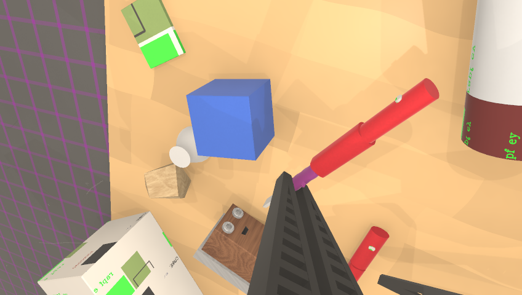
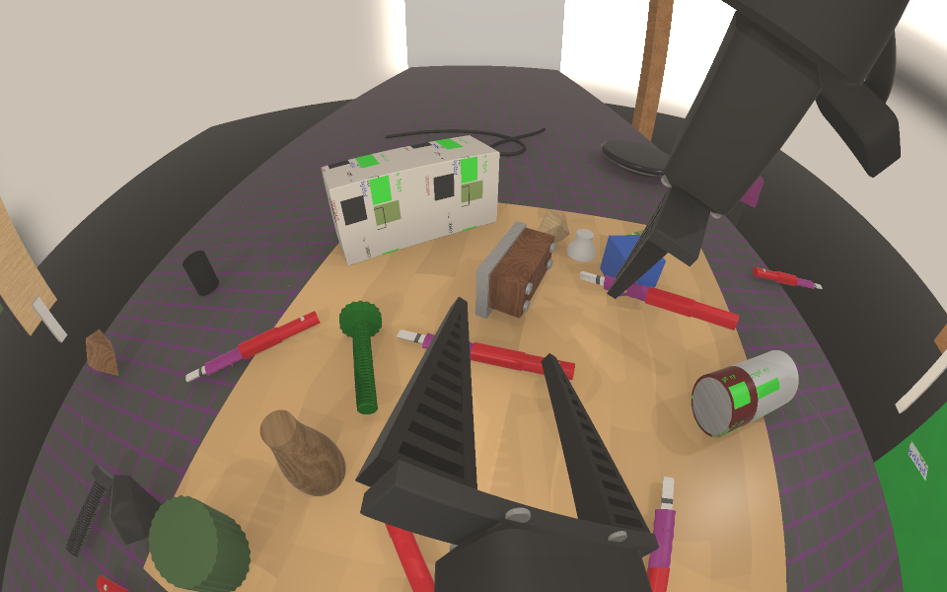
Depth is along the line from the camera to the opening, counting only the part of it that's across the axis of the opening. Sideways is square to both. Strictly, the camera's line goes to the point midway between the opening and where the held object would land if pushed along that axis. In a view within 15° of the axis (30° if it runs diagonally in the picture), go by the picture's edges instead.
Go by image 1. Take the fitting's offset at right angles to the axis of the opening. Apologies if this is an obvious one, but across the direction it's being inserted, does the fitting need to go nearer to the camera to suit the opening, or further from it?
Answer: nearer
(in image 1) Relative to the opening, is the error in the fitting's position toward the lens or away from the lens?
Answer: Away from the lens
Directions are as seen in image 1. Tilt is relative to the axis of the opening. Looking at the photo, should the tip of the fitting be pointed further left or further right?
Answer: It should be pointed further right.
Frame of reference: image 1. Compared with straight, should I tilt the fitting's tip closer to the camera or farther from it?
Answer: Closer to the camera.
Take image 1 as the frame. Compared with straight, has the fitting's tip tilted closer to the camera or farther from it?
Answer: Farther from the camera.
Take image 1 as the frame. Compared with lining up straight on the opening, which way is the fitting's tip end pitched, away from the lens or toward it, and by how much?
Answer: Away from the lens, 11°
